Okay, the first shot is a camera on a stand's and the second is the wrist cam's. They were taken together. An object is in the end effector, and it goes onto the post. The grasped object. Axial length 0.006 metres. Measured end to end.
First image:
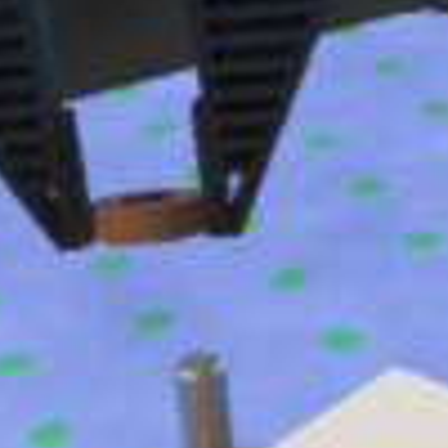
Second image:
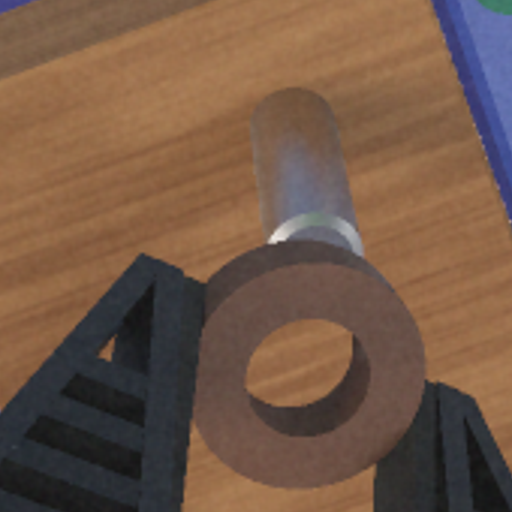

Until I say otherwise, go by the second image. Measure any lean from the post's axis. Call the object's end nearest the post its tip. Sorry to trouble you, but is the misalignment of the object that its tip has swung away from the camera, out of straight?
Yes
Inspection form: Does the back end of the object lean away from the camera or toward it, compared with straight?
The back end leans 11° toward the camera.
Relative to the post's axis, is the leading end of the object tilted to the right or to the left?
left
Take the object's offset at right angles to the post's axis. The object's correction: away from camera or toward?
Away from the camera.
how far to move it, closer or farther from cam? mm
farther, 5.6 mm
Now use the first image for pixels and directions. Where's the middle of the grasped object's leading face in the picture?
(150, 235)
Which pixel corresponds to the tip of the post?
(199, 362)
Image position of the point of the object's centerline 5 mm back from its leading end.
(147, 205)
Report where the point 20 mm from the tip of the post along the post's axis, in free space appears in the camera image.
(187, 252)
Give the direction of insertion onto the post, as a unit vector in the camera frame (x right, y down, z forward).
[0.06, 0.94, 0.35]
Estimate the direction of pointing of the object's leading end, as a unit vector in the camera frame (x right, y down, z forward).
[0.08, 0.99, 0.12]
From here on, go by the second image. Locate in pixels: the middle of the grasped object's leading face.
(293, 350)
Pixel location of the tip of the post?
(315, 259)
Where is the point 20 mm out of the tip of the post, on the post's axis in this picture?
(336, 384)
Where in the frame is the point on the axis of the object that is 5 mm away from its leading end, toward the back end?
(305, 373)
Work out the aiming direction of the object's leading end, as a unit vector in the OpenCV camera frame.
[-0.25, -0.38, 0.89]
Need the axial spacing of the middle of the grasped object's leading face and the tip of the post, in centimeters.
2.25
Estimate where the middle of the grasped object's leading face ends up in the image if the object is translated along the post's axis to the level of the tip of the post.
(273, 211)
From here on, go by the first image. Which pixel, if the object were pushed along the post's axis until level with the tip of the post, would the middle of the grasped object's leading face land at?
(164, 357)
